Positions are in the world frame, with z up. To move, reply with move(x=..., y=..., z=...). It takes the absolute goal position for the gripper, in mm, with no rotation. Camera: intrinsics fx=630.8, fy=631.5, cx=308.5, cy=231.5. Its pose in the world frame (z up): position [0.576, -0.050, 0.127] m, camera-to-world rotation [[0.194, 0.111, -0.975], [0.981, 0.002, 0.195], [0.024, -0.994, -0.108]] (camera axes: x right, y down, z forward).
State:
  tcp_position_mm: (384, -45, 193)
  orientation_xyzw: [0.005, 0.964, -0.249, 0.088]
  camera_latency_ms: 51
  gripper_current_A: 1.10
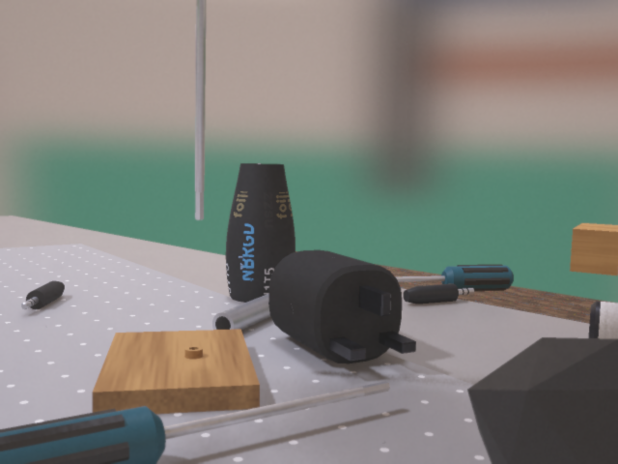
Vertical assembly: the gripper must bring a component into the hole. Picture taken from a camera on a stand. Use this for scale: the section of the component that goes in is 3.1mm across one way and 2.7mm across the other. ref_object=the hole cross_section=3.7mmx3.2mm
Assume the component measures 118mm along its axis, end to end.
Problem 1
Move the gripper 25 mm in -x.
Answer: move(x=359, y=-45, z=193)
